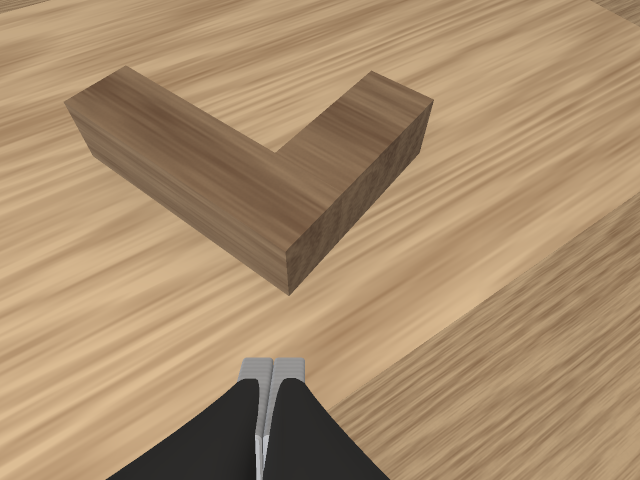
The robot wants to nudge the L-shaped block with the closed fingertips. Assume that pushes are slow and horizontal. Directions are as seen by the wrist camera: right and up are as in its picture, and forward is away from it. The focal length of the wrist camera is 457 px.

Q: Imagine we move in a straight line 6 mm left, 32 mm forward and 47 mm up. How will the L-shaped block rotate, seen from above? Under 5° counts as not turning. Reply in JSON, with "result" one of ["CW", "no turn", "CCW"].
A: {"result": "CCW"}
